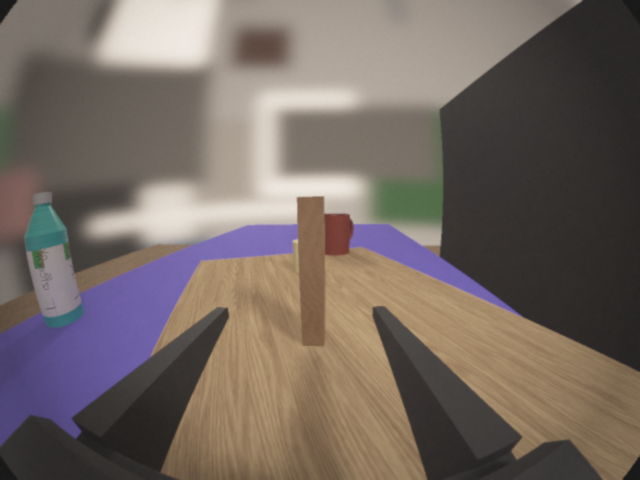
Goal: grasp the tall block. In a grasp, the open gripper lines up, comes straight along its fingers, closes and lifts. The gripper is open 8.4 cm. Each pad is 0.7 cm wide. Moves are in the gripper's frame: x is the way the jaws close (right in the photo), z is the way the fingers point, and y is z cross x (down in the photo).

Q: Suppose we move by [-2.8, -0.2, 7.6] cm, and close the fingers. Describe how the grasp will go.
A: A finger hits the tall block on the way in.

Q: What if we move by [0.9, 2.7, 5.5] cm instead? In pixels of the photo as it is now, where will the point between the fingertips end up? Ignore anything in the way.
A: [315, 311]

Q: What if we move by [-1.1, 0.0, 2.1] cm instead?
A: [284, 298]

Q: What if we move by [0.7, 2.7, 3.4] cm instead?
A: [312, 324]

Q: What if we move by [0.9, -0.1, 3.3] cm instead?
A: [314, 289]
